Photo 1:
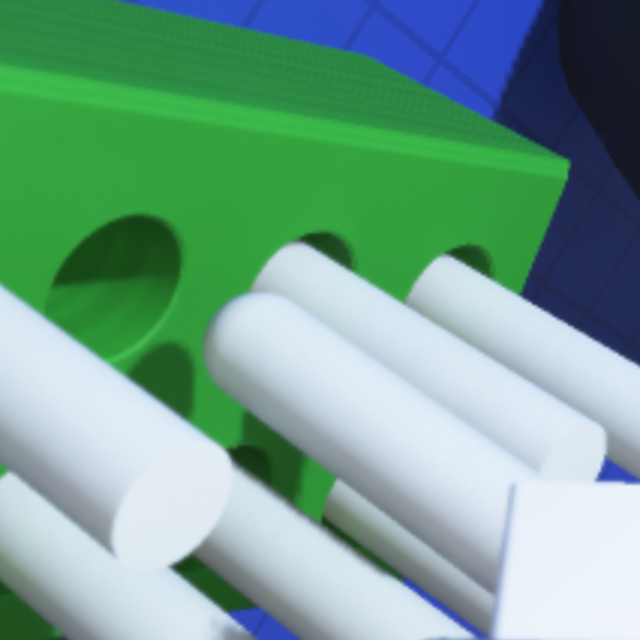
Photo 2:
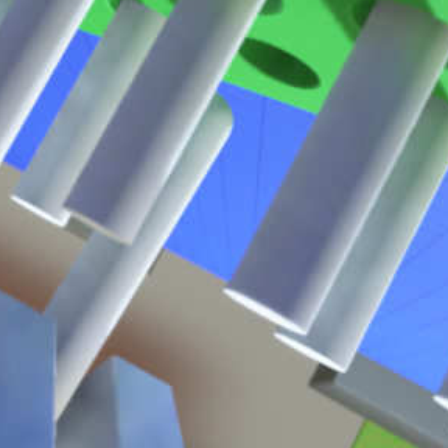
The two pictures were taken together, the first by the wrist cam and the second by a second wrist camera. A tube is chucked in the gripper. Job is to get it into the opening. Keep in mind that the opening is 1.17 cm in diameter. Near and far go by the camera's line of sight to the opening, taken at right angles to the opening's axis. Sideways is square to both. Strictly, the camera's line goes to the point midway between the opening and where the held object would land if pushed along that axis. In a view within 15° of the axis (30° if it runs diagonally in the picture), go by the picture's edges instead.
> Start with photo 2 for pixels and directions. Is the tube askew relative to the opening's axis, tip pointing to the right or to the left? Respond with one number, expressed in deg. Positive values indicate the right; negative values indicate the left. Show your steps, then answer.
Tip at [216, 93]
30 mm back along its center line: [91, 298]
If it were straight, that would be at [100, 304]
The difference has a component of 11.2 px to the left
At about 8.32 px/mm, that's 11.2 / 8.32 = 1.3 mm
Its back end leans asin(1.3 / 30) = 2° that way, so its tip points to the right
Final answer: +2
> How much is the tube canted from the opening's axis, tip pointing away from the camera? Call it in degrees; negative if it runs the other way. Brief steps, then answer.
If it were straight, the tube would be seen about 75° from end-on
It's seen about 74° from end-on
Its back end leans 75 - 74 = 1° nearer to the camera, so its tip points further from the camera
Final answer: +1
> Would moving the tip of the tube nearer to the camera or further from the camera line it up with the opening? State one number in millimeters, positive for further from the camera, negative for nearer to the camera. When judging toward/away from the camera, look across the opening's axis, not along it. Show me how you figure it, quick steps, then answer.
Photo 2: tip at [216, 93], opening at [273, 63]
Photo 1: tip at [224, 321], opening at [117, 291]
Let g be the gap along the axis, d the offset away from photo 2's camera, and s the offset to the right in photo 2
s ≈ -4.4 mm
In photo 2 it looks 6.5 mm out along the axis: 0.95 g + 0.31 d + 0.01 s = 6.5
In photo 1 it looks -2.5 mm across the axis (down is positive): -1.0 d - 0.03 s = -2.5
Solving: g = 6.0 mm, d = 2.6 mm
Final answer: -2.6
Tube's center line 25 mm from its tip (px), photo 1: [468, 499]
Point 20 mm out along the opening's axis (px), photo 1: [300, 418]
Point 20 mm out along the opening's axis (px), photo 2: [197, 204]
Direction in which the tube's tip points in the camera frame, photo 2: [0.54, -0.83, 0.14]
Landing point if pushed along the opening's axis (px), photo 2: [238, 53]
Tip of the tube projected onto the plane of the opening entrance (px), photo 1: [172, 287]
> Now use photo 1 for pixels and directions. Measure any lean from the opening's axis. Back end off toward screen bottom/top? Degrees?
Toward screen bottom, 2°
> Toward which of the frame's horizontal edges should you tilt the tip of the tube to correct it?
Toward the bottom edge
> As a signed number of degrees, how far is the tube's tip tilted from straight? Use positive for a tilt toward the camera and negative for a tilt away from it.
+3°
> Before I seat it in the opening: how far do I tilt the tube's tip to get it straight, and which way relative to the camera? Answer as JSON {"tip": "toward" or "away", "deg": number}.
{"tip": "away", "deg": 3}
